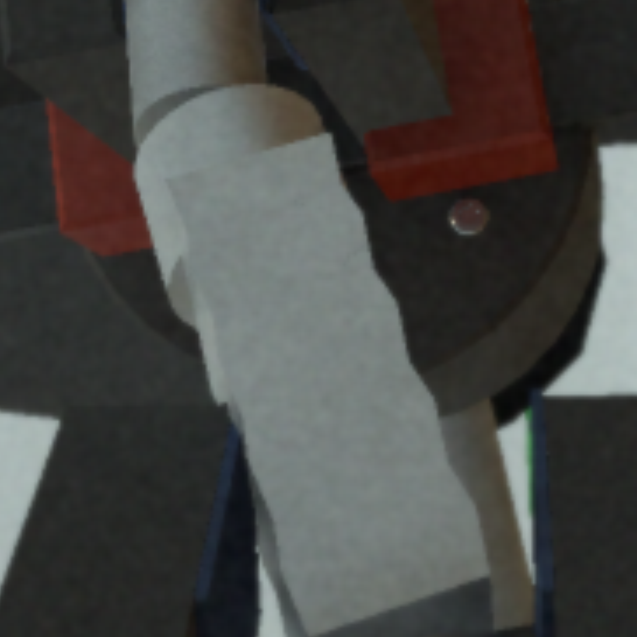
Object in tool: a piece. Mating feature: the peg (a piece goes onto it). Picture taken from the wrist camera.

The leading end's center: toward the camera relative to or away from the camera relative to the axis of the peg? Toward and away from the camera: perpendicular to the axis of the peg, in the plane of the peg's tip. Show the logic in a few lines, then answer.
Leading end at [229, 151], peg at [203, 130]
Gap along the axis ≈ 3.8 mm
Pushed straight on, it lands at [225, 115]
Its miss has a component of 12.7 px toward the camera
Scale that way ≈ 7.39 px/mm
Offset = 12.7 / 7.39 = 1.7 mm
Answer: toward
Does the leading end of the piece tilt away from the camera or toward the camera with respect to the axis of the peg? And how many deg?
away, 4 degrees
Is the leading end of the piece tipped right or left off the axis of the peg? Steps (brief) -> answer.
Leading end at [229, 151]
30 mm back along its center line: [328, 449]
If it were straight, that would be at [263, 479]
The difference has a component of 67.7 px right
At about 13.94 px/mm, that's 67.7 / 13.94 = 4.9 mm
Its tail end leans asin(4.9 / 30) = 9° that way, so its leading end points left
Answer: left
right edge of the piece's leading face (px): [321, 128]
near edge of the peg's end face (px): [199, 86]
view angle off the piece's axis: 49 degrees
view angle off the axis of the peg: 52 degrees
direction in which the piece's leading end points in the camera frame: [-0.34, -0.63, 0.70]
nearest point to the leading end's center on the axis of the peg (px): [207, 166]
